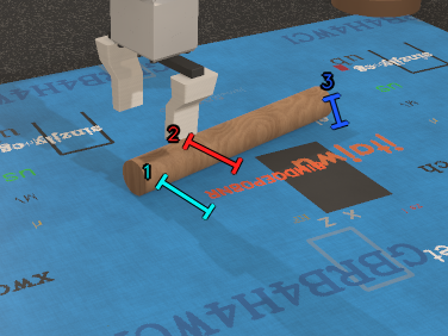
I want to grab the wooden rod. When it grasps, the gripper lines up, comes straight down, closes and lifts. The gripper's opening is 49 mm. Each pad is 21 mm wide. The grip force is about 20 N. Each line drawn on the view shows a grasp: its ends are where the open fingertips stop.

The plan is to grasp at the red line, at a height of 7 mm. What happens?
It's held firmly, and lifts cleanly.
